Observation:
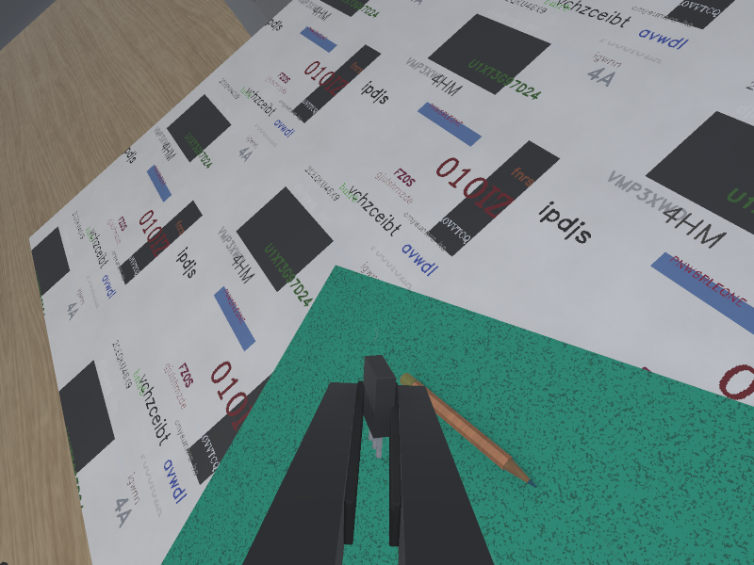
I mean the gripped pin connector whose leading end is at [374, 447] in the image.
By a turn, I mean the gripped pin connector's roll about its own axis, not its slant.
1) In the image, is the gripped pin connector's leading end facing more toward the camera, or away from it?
away

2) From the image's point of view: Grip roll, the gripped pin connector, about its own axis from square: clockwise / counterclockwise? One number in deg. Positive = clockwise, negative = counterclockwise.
-16

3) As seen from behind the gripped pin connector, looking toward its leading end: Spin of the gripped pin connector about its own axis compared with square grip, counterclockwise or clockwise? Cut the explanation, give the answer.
counterclockwise

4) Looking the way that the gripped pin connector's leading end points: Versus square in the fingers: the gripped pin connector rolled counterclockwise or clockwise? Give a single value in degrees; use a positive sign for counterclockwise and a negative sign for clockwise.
+16
